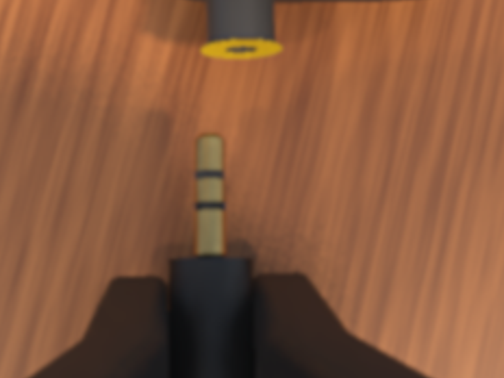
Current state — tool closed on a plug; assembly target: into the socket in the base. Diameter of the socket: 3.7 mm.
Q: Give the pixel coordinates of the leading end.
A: (209, 135)

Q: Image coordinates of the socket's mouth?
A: (241, 49)

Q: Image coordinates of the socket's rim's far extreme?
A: (241, 52)

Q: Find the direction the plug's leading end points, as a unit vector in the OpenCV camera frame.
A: [-0.01, -0.98, 0.19]

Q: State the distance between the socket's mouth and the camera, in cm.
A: 11.4 cm

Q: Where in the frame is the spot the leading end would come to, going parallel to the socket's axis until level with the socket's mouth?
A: (207, 53)

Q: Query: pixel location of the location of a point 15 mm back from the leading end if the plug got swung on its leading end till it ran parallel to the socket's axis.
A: (212, 268)

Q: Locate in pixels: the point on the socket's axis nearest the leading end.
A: (243, 132)

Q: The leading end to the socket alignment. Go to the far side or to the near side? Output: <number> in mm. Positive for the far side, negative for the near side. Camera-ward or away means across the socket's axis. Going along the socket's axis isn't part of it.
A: -2

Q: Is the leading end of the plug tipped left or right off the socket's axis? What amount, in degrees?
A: 0.7 degrees right

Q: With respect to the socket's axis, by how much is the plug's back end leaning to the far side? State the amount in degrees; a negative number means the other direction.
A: -1.9
